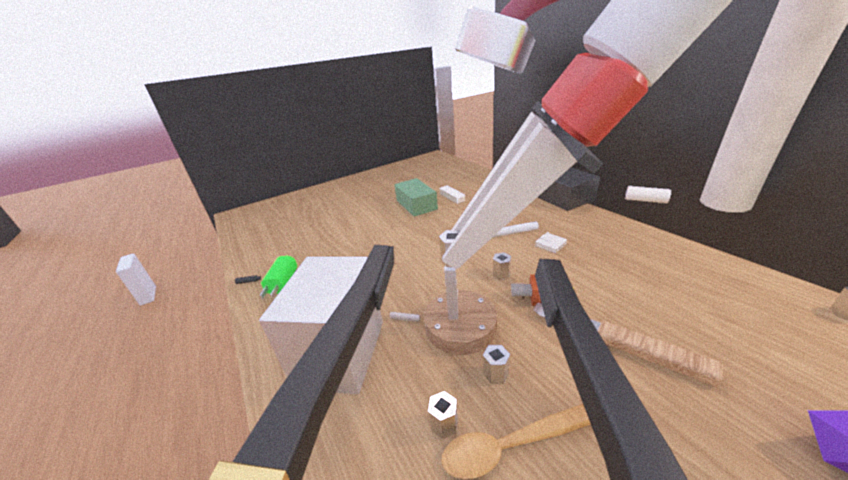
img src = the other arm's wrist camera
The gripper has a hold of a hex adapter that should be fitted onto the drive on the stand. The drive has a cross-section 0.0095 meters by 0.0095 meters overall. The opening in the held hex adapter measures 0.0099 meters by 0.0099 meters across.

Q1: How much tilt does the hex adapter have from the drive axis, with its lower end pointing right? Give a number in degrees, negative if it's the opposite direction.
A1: 0.2
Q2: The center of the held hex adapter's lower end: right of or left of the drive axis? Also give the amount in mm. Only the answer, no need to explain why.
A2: 3.3 mm right
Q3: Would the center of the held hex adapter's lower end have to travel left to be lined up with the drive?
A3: Yes
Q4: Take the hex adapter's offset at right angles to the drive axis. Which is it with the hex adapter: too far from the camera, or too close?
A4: Too close to the camera, 2.2 mm.
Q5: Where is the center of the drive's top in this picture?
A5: (450, 267)
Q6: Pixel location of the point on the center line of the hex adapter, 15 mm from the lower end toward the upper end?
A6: (452, 246)
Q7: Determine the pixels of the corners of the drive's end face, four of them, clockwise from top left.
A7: (445, 263), (455, 263), (455, 270), (444, 270)
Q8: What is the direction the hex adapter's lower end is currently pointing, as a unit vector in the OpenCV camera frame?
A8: [0.10, 0.84, 0.53]
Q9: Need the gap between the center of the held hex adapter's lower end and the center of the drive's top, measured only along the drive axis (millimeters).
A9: 7.5
